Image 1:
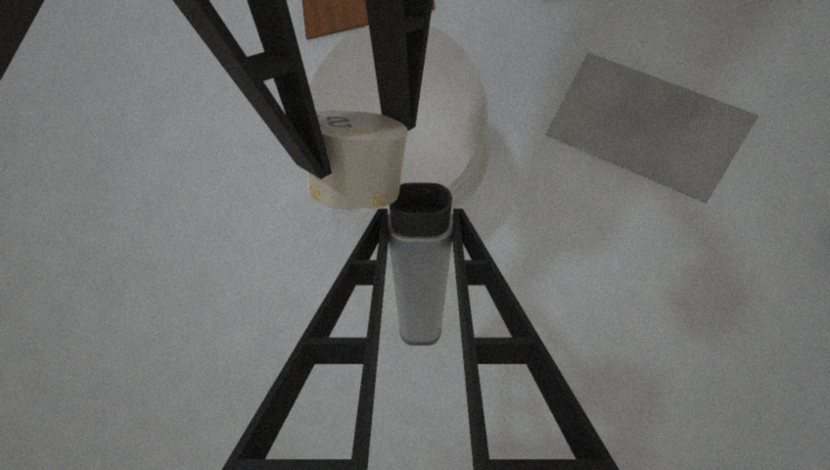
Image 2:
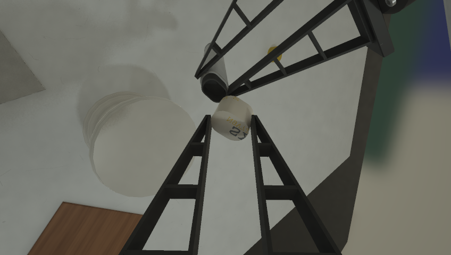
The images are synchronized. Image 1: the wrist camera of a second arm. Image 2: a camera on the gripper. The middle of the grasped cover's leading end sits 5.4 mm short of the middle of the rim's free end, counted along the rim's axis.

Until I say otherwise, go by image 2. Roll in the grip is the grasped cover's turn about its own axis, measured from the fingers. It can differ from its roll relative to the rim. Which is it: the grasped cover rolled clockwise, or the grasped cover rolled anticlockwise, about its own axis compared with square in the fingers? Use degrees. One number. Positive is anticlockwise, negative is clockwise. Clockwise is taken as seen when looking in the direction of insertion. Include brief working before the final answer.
Across its leading end, its midline runs from (220, 100) to (250, 119)
Square in the fingers, that would run from (218, 107) to (253, 112)
So it's rolled about 30° clockwise
Answer: -30
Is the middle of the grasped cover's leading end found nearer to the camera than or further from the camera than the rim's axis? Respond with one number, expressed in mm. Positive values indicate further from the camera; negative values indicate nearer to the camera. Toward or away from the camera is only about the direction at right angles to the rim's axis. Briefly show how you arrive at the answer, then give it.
Image 2: leading end at (236, 110), rim at (214, 91)
Image 1: leading end at (354, 190), rim at (420, 198)
Let g be the gap along the axis, d the offset away from image 2's camera, and s the offset to the right in image 2
s ≈ 12.7 mm
In image 2 it looks 12.6 mm out along the axis: 0.41 g + 0.9 d - 0.11 s = 12.6
In image 1 it looks 2.1 mm out along the axis: 0.69 g + 0.44 d - 0.58 s = 2.1
Solving: g = 5.4 mm, d = 13.1 mm
Answer: 13.1
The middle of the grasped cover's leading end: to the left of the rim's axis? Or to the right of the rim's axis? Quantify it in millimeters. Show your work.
Leading end at (236, 110), rim at (214, 91)
Gap along the axis ≈ 5.4 mm
Pushed straight on, it lands at (235, 106)
Its miss has a component of 18.7 px to the right
Scale that way ≈ 1.48 px/mm
Offset = 18.7 / 1.48 = 12.6 mm
Answer: right, 12.6 mm
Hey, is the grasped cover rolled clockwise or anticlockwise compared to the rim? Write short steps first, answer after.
Across its leading end, its midline runs from (220, 100) to (250, 119)
Matched to the rim, that would run from (224, 97) to (247, 122)
So it's rolled about 18° anticlockwise
Answer: anticlockwise
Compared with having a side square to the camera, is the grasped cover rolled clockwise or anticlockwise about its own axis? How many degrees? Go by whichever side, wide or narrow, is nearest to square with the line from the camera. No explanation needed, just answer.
clockwise, 12°
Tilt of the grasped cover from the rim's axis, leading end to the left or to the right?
right
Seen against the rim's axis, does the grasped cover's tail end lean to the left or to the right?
left
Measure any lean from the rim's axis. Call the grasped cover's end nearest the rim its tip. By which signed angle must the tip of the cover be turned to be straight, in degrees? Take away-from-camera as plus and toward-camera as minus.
+2°
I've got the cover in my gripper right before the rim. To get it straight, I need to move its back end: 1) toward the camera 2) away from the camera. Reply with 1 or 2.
1
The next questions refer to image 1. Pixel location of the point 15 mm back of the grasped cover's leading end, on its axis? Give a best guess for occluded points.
(357, 137)
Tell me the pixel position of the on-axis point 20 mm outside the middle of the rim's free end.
(420, 141)
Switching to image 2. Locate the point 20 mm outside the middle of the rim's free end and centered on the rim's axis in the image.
(214, 105)
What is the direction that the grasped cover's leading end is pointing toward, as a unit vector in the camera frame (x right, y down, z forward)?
[0.25, -0.61, 0.75]
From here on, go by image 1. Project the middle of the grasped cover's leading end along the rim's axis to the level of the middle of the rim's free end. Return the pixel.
(357, 204)
